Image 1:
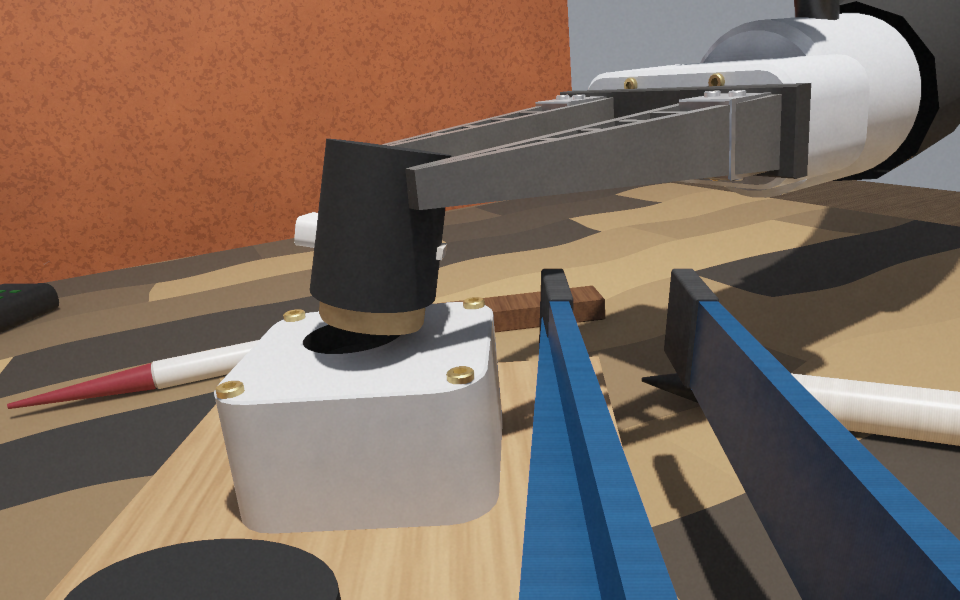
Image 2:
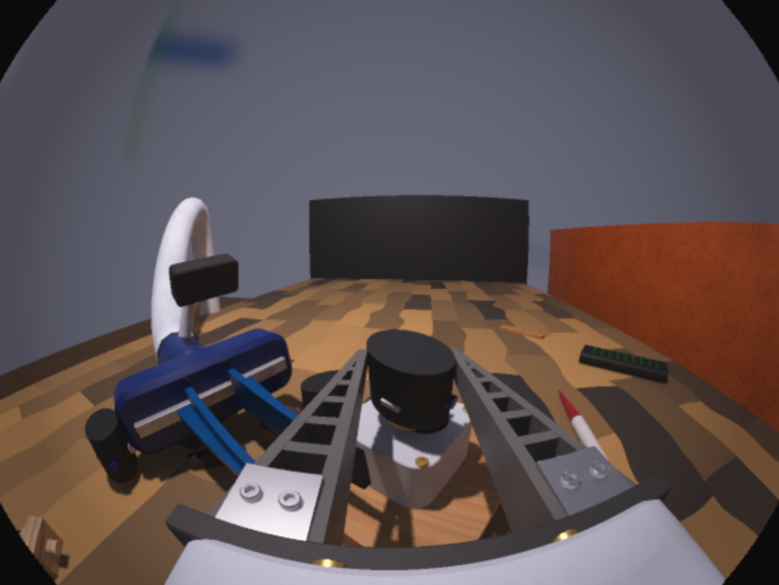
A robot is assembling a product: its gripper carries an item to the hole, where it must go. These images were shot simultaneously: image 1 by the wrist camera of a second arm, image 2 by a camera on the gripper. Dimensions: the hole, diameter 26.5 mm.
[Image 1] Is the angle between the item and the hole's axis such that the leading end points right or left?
left

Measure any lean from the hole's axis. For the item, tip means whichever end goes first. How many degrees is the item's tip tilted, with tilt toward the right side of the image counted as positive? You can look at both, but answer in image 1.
-14°

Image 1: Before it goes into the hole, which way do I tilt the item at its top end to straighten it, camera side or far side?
Camera side

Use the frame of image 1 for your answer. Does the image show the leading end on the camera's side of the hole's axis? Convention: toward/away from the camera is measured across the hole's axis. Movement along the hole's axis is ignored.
yes

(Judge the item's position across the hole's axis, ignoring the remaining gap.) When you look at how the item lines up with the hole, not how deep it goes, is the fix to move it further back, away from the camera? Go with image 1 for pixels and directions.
Yes
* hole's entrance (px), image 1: (353, 334)
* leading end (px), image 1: (371, 321)
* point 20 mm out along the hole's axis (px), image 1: (342, 261)
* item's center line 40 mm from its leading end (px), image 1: (389, 160)
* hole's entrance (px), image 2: (425, 419)
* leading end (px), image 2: (408, 412)
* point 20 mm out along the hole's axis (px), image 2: (427, 388)
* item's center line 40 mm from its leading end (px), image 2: (409, 355)
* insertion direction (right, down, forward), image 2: [0.00, 0.98, 0.18]
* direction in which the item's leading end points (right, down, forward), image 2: [0.04, 0.91, 0.41]
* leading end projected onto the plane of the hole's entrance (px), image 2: (408, 421)
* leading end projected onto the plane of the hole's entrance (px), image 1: (374, 342)

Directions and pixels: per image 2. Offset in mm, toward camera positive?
2.5 mm

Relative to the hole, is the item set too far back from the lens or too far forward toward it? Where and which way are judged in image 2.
Too far forward toward the lens, 2.5 mm.

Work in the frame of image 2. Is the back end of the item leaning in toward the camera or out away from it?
toward

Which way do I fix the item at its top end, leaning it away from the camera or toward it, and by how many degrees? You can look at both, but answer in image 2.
Away from the camera, 14°
